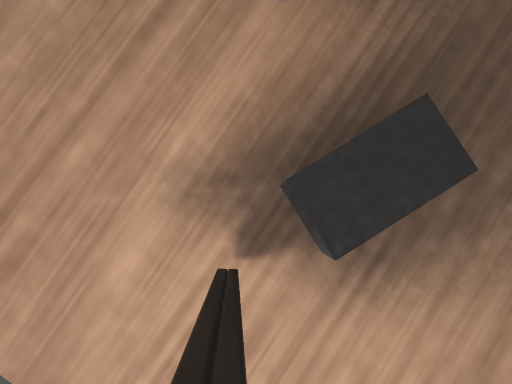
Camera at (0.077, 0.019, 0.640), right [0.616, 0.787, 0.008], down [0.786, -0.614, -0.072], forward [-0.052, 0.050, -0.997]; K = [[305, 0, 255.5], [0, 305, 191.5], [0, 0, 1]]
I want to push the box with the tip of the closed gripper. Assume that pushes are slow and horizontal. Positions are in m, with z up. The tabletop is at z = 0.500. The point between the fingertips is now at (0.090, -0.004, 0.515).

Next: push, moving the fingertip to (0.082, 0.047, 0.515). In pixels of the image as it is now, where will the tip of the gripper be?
(314, 183)

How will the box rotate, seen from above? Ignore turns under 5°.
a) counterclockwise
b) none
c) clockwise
c
